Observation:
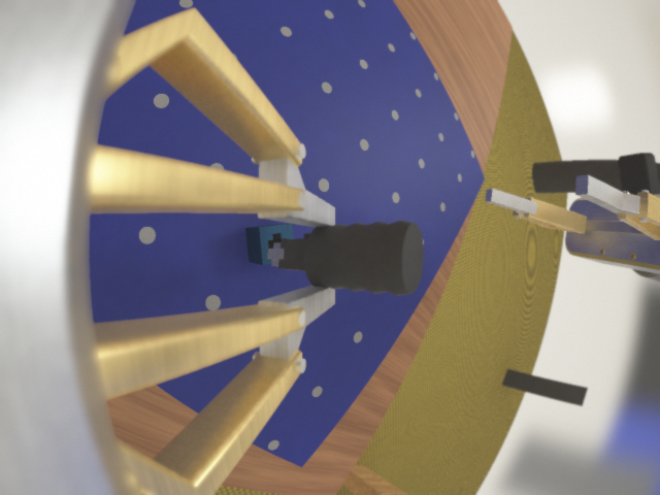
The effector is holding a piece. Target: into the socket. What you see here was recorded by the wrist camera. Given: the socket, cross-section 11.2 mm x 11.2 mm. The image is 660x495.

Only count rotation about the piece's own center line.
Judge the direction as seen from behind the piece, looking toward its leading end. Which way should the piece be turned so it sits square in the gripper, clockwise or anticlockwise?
Anticlockwise
